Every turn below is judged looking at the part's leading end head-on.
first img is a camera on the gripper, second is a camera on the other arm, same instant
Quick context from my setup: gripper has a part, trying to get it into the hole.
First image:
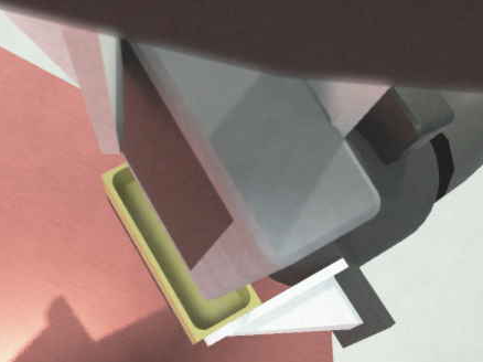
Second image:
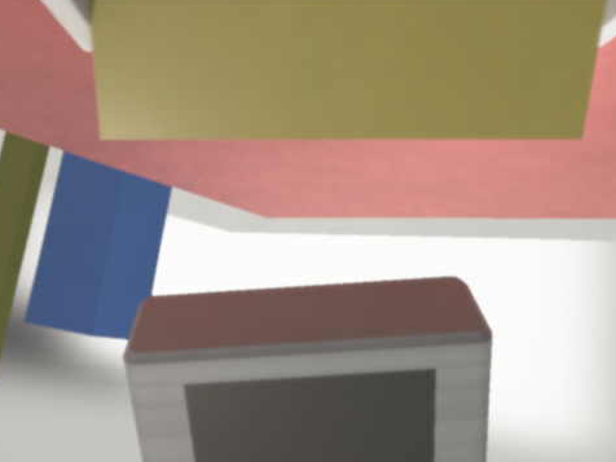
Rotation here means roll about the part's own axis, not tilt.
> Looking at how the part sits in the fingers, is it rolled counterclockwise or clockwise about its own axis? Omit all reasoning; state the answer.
clockwise
